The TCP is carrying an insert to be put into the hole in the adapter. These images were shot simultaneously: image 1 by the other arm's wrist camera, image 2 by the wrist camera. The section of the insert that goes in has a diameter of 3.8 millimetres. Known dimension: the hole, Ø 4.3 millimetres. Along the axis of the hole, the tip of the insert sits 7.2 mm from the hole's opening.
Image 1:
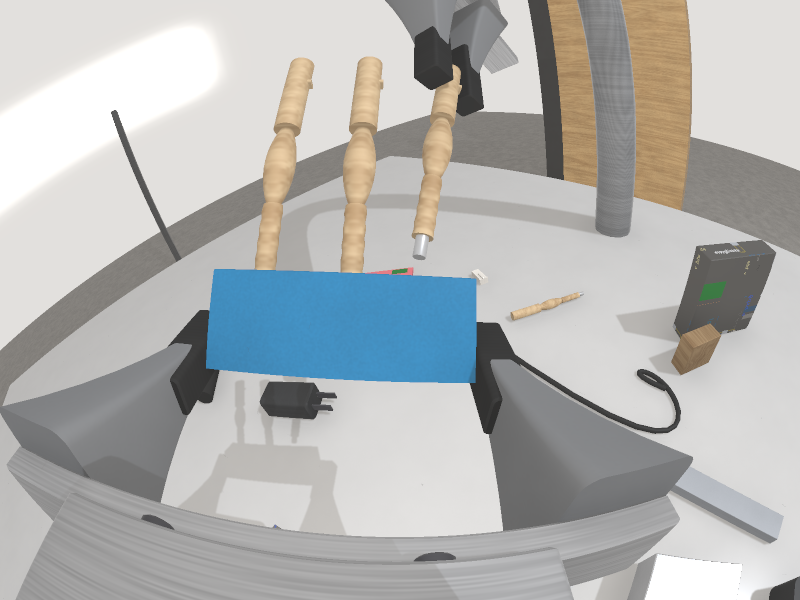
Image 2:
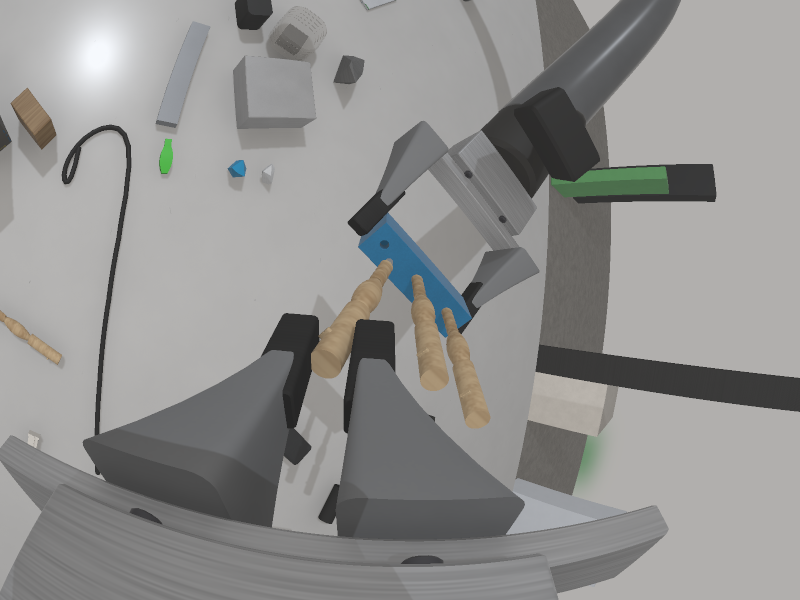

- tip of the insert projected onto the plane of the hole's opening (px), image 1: [418, 283]
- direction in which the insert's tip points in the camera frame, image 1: [-0.18, 0.95, -0.27]
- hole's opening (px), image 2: [384, 244]
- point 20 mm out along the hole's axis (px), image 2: [383, 259]
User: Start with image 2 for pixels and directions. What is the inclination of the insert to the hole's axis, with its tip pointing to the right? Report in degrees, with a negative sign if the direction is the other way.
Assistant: 11.1
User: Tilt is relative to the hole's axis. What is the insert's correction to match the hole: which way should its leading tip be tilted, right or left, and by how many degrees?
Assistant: Left, 11.1 degrees
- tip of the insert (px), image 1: [419, 257]
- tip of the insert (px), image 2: [389, 262]
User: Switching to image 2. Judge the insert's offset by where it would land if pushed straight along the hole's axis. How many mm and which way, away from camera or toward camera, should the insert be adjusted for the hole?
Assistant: 5.8 mm toward the camera.
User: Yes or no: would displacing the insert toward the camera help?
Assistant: Yes
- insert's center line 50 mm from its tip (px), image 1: [441, 125]
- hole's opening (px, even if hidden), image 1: [441, 282]
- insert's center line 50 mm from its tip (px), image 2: [358, 309]
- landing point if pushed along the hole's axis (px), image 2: [389, 256]
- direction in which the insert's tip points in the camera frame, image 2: [0.17, -0.40, 0.90]
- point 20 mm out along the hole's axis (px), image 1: [442, 211]
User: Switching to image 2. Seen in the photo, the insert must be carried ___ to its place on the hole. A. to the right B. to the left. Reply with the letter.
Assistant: B
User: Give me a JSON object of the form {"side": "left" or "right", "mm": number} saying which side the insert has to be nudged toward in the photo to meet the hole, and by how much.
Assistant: {"side": "left", "mm": 2.4}
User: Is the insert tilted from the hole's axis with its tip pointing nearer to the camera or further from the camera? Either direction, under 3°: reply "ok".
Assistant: ok
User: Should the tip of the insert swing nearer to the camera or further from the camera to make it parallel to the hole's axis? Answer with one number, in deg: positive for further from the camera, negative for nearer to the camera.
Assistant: -1.5
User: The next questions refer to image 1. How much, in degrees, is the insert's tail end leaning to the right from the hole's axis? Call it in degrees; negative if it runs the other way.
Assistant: 7.6
